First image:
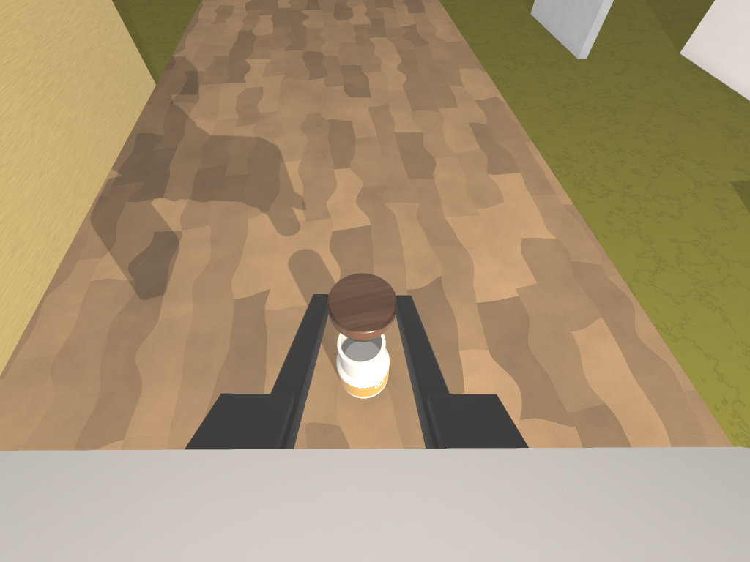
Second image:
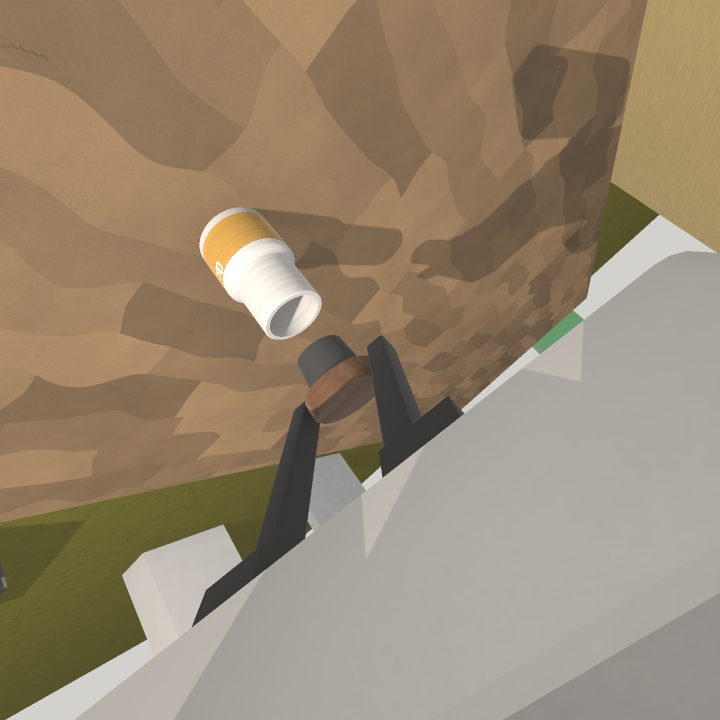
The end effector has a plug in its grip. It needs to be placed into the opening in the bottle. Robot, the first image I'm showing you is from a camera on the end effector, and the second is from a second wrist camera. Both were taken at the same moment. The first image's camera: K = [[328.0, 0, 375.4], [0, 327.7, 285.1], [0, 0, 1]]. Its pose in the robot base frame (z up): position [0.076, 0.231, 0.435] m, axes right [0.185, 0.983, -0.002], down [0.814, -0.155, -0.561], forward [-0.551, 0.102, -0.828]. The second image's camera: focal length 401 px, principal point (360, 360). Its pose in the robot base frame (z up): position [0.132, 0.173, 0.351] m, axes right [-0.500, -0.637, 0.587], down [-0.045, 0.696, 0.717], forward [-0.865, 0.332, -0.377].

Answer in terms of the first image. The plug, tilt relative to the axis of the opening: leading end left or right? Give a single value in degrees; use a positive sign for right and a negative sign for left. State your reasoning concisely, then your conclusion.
Leading end at (362, 324)
20 mm back along its center line: (362, 306)
If it were straight, that would be at (360, 305)
The difference has a component of 1.7 px right
At about 2.02 px/mm, that's 1.7 / 2.02 = 0.8 mm
Its back end leans asin(0.8 / 20) = 2° that way, so its leading end points left
Answer: -2
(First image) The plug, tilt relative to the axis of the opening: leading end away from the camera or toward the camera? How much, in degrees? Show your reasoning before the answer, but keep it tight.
If it were straight, the plug would be seen about 28° from end-on
It's seen about 26° from end-on
Its back end leans 28 - 26 = 2° toward the camera, so its leading end points away from the camera
Answer: 2 deg away
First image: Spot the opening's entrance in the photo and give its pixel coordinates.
(361, 342)
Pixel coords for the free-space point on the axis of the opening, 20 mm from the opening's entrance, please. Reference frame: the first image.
(359, 326)
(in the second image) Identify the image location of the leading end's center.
(320, 352)
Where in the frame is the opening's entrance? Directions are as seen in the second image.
(294, 316)
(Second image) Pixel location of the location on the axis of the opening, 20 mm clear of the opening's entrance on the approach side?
(319, 348)
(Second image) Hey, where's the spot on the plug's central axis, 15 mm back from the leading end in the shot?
(338, 379)
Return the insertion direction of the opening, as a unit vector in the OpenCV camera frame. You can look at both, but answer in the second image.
[-0.59, -0.72, 0.38]
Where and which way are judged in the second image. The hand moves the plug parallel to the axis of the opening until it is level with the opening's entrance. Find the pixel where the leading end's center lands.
(294, 319)
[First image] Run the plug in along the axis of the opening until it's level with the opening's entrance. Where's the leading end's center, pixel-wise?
(363, 340)
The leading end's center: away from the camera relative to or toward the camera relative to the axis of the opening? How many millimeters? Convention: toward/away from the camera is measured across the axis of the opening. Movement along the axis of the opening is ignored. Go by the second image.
1.5 mm away
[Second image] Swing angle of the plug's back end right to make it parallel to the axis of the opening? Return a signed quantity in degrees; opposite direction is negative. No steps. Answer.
3
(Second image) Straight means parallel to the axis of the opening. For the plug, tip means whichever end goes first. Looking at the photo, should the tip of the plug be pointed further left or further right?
It should be pointed further left.
